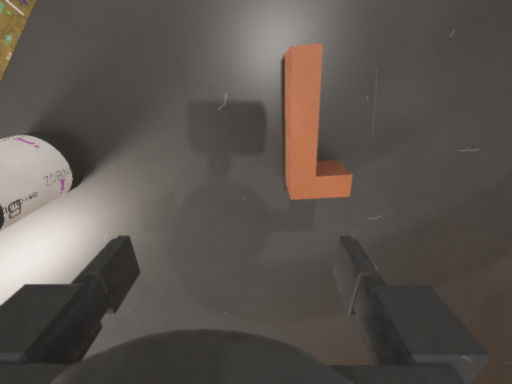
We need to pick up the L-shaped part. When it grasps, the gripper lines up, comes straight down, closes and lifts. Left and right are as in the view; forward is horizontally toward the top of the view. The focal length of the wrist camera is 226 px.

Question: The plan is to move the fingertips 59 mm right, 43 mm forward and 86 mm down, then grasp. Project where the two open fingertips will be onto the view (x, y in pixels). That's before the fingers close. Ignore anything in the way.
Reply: (257, 130) and (387, 130)

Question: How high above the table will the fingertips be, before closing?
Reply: 19 mm

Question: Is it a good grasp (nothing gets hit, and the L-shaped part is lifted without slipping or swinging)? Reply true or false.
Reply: true

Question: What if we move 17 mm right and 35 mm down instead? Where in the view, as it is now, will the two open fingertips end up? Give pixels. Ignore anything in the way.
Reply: (190, 215) and (344, 216)

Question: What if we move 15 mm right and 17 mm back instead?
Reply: (172, 280) and (358, 281)

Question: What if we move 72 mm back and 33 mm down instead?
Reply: (179, 298) and (306, 299)

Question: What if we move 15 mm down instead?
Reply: (149, 235) and (326, 235)

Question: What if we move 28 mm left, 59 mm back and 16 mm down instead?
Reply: (126, 306) and (271, 307)

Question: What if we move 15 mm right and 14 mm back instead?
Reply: (171, 275) and (360, 276)

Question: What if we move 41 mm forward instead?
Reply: (112, 176) and (350, 177)

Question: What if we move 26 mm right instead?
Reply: (189, 254) and (388, 255)
